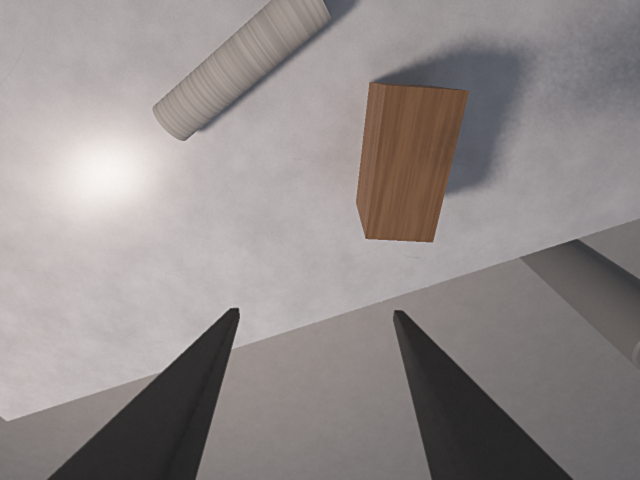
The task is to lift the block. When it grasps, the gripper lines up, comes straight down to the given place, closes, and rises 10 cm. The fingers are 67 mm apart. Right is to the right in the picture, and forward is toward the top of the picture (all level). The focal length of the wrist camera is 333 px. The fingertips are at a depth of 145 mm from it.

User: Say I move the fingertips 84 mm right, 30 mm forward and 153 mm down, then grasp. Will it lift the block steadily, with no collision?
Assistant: No
